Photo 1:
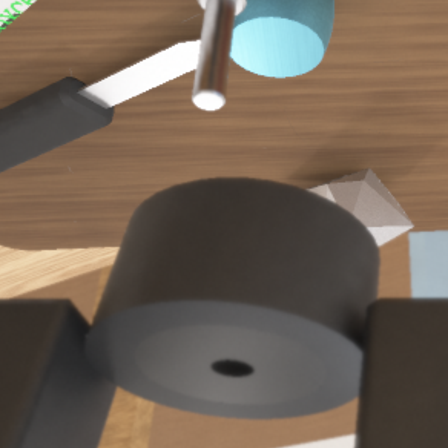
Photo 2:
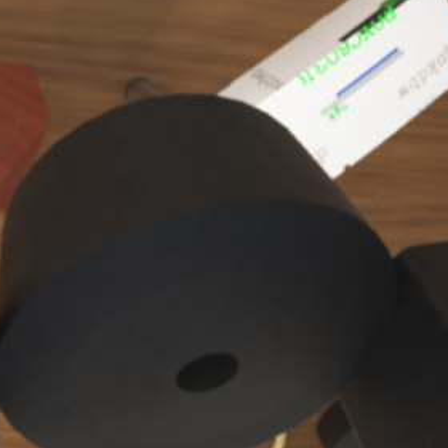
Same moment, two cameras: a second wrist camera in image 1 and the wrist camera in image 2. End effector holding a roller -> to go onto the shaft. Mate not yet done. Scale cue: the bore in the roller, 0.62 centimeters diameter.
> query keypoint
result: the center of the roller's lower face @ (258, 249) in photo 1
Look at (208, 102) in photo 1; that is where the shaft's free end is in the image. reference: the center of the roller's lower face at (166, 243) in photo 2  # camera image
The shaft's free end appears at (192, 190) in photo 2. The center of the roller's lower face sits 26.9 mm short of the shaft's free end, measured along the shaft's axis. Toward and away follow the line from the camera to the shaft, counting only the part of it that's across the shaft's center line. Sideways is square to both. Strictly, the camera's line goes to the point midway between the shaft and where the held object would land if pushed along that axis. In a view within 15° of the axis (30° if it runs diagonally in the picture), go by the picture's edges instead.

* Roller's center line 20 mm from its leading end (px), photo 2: (207, 373)
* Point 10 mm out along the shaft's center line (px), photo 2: (205, 216)
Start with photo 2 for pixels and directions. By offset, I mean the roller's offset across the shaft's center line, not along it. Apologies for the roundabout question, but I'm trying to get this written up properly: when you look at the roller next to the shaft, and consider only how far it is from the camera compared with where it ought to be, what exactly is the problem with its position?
It's too close to the camera
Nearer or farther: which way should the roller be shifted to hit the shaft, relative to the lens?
Farther
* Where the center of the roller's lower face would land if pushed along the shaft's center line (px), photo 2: (140, 163)
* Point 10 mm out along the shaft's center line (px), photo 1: (201, 150)
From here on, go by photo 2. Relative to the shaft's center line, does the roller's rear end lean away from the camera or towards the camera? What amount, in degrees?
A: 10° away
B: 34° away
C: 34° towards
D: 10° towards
A
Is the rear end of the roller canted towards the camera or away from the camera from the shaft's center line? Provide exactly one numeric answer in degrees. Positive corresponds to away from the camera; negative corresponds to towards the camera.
10
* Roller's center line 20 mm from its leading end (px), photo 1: (232, 368)
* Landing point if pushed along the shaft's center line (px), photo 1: (268, 113)
